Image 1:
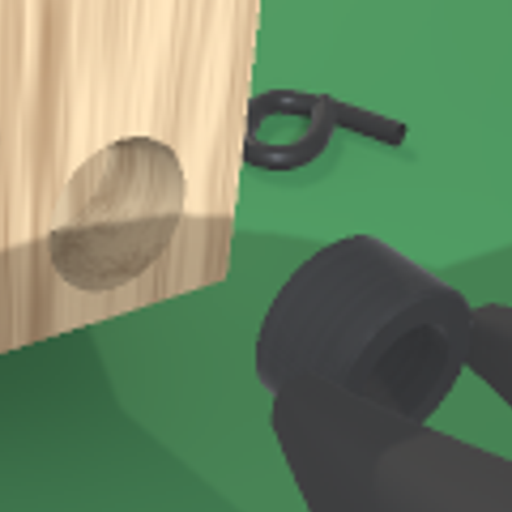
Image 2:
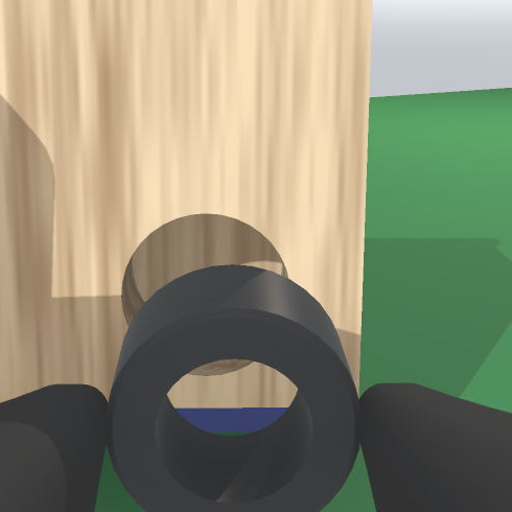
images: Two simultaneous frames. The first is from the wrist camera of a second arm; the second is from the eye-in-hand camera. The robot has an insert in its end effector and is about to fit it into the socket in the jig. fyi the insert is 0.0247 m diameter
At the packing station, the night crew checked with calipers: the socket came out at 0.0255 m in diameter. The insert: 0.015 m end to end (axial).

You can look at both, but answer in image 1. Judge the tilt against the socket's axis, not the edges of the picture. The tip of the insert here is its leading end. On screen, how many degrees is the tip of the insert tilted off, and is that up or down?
1.5°, up

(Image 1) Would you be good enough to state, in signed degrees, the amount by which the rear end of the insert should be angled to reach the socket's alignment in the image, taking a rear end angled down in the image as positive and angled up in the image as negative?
-1.5°
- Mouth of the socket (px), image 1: (118, 216)
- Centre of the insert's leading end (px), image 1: (327, 319)
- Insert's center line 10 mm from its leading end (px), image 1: (379, 357)
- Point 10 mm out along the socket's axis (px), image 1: (158, 244)
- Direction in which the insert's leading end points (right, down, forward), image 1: [-0.57, -0.55, 0.61]
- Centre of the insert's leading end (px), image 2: (231, 372)
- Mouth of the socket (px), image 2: (206, 296)
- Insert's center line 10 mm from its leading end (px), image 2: (233, 411)
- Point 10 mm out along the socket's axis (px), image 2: (205, 316)
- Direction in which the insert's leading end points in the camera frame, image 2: [-0.02, -0.28, 0.96]
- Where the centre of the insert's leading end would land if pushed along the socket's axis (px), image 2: (227, 272)
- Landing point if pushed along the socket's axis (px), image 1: (137, 188)

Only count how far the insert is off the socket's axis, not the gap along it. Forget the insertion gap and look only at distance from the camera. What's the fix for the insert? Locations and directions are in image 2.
Move it away from the camera.

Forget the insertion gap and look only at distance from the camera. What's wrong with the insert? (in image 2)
Too close to the camera.
